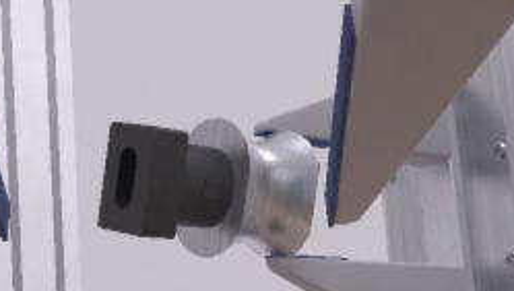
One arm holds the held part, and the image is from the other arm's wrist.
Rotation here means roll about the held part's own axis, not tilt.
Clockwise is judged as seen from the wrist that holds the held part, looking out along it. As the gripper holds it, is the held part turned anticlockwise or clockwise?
Anticlockwise

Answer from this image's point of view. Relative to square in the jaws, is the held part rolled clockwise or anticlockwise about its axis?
Clockwise

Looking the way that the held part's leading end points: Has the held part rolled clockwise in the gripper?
No
